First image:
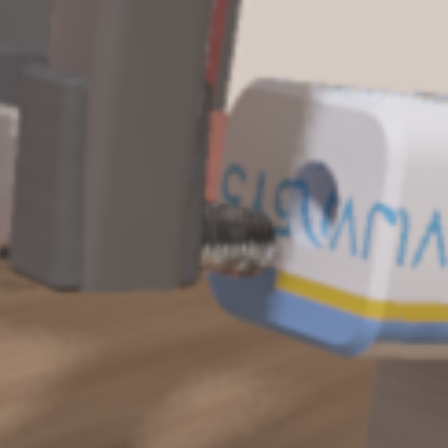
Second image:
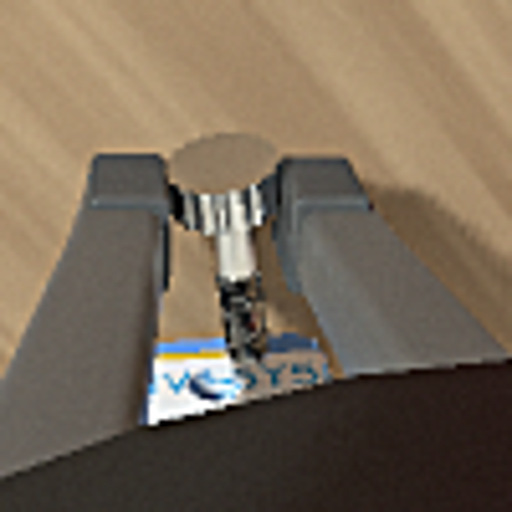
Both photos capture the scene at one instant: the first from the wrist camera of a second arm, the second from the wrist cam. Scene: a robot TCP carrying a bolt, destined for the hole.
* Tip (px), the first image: (254, 244)
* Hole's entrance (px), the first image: (312, 203)
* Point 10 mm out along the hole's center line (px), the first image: (216, 197)
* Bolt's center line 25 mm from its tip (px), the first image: (23, 202)
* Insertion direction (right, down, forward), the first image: [0.77, 0.11, 0.63]
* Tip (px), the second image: (249, 351)
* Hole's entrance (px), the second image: (215, 384)
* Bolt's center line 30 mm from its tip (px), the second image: (221, 165)
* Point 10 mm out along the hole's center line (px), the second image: (213, 321)
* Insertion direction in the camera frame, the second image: [0.08, 0.91, 0.42]
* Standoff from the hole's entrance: 2 mm
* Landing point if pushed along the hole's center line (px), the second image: (249, 362)
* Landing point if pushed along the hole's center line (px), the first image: (272, 245)
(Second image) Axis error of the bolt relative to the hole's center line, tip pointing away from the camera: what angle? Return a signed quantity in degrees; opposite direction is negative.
7
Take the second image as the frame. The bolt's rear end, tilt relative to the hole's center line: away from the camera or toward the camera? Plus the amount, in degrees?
Toward, 7°
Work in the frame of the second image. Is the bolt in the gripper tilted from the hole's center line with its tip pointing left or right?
Right
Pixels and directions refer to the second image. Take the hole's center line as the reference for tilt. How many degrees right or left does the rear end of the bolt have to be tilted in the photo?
6° right.
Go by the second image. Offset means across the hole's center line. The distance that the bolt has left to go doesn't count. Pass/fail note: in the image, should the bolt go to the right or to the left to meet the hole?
To the left
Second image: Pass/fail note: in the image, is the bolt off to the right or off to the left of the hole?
Off to the right
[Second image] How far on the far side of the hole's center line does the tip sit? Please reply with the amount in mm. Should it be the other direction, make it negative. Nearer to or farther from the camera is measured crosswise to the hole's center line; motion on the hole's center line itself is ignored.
5
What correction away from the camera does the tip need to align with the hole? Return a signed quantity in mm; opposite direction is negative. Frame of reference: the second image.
-5
